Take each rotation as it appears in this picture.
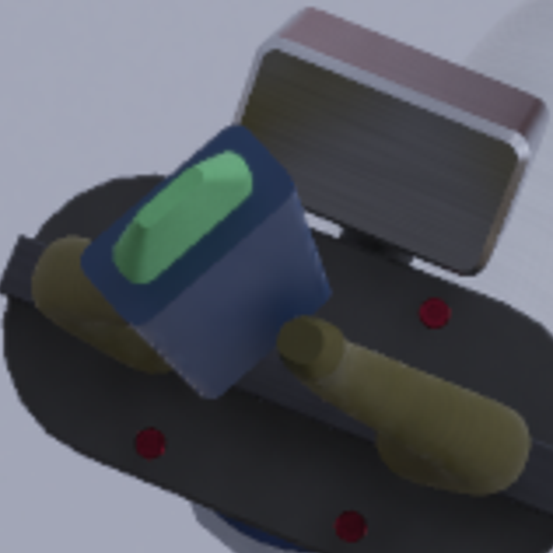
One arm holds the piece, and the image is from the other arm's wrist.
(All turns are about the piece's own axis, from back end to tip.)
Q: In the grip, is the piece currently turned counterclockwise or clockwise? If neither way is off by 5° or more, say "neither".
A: clockwise
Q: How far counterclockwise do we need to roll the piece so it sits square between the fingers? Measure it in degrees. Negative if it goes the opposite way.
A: 26.5
